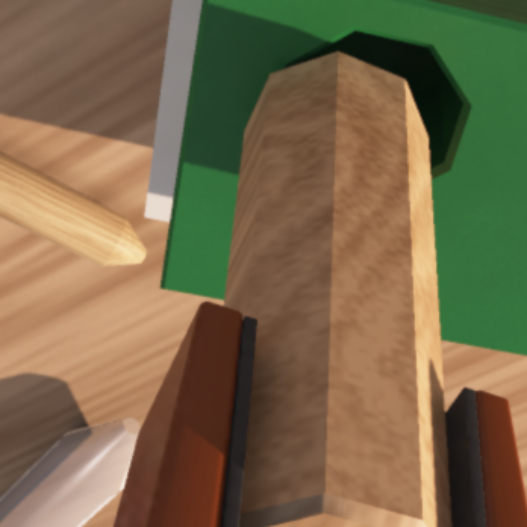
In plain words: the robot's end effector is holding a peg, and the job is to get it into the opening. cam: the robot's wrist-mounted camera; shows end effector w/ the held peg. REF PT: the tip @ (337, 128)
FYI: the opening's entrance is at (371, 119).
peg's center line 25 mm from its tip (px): (333, 247)
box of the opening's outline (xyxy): [281, 37, 460, 193]
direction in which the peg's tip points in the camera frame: [-0.03, -0.73, 0.69]
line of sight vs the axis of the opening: 32°
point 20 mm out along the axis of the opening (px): (369, 208)
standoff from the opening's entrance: 1.3 mm
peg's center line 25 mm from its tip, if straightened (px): (331, 243)
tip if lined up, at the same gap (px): (371, 124)
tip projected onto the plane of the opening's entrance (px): (337, 123)
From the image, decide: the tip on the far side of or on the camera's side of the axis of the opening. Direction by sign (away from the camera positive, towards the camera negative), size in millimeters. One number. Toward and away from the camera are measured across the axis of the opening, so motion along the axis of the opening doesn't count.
0.8
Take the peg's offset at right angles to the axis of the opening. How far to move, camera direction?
0.8 mm toward the camera.
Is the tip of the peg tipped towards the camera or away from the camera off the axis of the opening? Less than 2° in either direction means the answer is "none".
none
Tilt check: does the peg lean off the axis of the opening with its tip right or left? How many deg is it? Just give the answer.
1° left
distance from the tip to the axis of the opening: 4.6 mm
